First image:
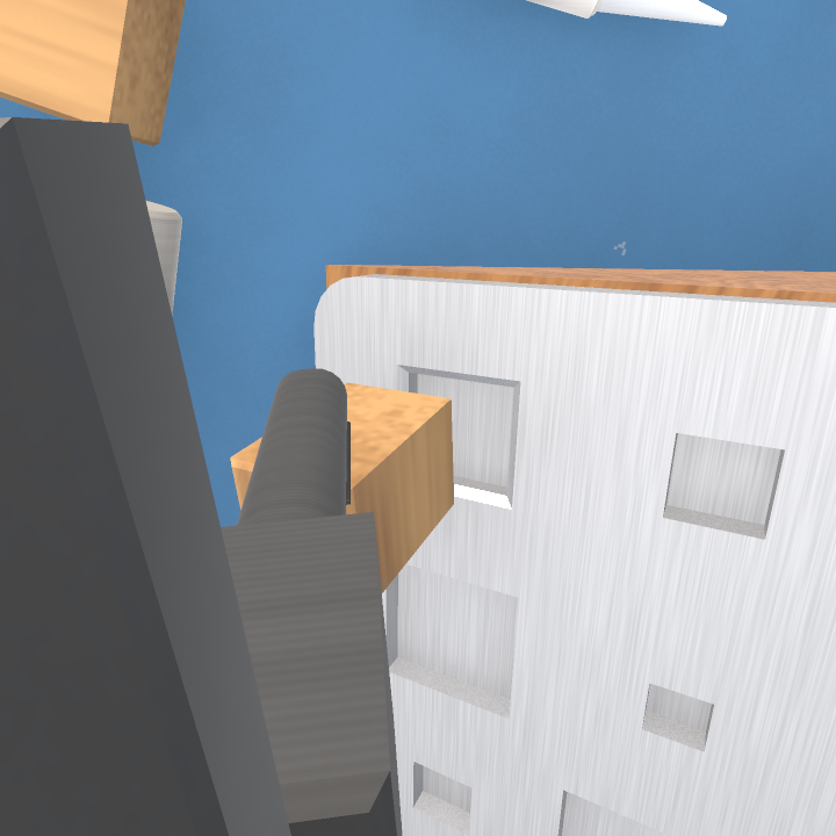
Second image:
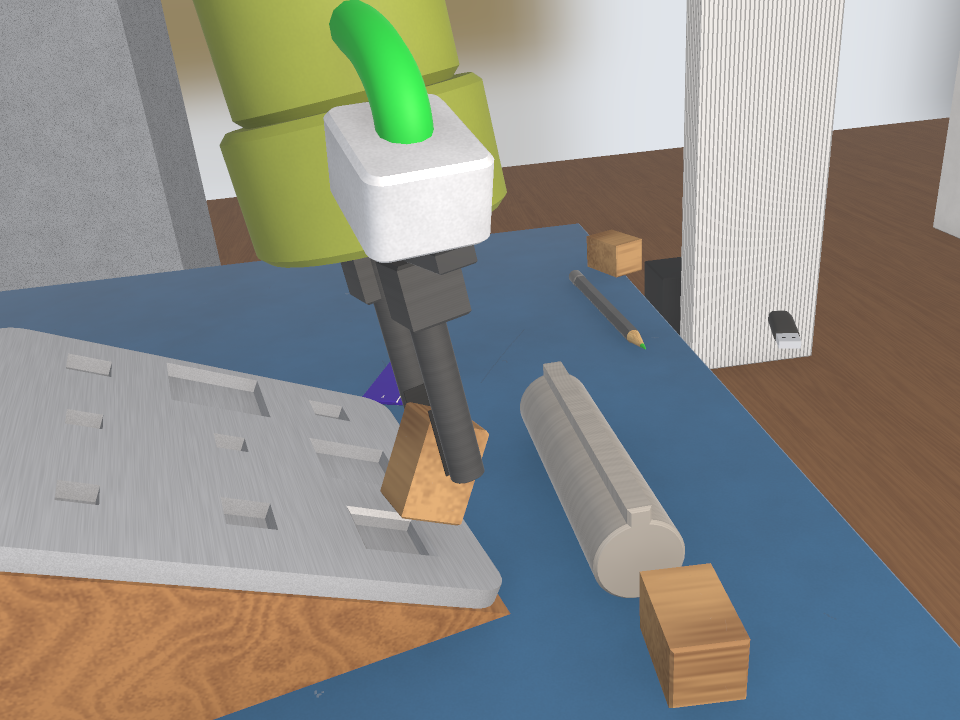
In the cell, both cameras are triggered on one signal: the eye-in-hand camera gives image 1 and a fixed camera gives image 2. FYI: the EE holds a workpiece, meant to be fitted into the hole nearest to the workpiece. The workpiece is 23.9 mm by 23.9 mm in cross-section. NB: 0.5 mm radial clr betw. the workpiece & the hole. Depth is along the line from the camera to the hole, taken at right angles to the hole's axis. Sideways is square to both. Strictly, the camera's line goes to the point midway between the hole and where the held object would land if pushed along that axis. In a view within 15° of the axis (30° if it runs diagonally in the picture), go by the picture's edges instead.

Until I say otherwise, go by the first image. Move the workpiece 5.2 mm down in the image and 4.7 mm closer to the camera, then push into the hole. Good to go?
No. Tilt the workpiece's rear end 6° up in the image and 5° closer to the camera, pivoting on its tip. Then make that move, and slide it straight in.
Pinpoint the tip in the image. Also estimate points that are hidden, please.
[402, 441]
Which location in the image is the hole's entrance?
[453, 436]
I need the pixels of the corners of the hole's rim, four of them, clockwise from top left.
[404, 374], [510, 389], [503, 499], [403, 476]
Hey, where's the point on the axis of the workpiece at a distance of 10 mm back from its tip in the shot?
[378, 462]
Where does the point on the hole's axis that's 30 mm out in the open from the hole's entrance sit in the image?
[384, 486]
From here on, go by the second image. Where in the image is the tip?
[419, 509]
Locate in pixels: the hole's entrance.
[392, 530]
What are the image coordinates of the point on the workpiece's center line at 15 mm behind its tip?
[430, 471]
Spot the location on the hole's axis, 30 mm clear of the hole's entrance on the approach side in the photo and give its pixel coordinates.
[418, 459]
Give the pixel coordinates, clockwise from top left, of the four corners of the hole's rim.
[352, 509], [412, 516], [432, 553], [369, 546]
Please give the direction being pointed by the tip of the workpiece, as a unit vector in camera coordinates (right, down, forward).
[-0.29, 0.95, 0.11]
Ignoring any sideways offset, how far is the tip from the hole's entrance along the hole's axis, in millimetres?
10.5 mm
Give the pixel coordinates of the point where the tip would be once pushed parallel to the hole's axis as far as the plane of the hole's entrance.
[409, 534]
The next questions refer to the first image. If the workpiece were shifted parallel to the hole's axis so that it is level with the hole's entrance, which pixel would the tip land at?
[425, 426]
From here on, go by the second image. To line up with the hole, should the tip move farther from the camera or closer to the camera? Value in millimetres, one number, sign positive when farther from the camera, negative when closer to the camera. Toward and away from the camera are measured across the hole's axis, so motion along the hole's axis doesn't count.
-2.4
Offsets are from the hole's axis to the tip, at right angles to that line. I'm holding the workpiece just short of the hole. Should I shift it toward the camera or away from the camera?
I should shift it toward the camera.
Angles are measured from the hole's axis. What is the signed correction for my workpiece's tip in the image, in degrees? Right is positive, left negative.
-4°
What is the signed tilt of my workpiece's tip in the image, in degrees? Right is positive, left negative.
4°
